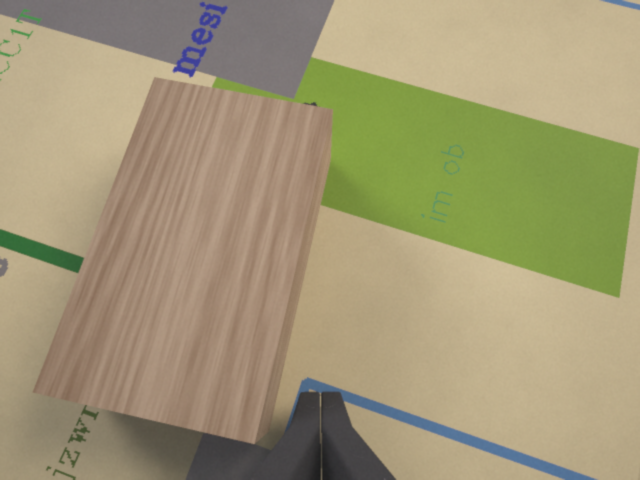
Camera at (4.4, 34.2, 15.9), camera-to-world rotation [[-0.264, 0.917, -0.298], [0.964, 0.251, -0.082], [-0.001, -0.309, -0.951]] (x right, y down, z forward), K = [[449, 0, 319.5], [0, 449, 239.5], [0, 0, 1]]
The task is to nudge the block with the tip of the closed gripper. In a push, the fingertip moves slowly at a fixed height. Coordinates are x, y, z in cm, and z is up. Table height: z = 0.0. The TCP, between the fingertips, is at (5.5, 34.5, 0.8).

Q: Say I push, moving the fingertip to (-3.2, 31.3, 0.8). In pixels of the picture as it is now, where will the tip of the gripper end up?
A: (299, 159)

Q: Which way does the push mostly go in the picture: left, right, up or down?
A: up

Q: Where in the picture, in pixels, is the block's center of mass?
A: (211, 253)

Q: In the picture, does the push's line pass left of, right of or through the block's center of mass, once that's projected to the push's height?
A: Right of it

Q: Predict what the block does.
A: It slides, and turns counterclockwise by about 10° (seen from above).

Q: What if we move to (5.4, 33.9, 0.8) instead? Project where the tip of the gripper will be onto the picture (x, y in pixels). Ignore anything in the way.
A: (302, 416)

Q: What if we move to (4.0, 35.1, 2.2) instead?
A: (354, 380)
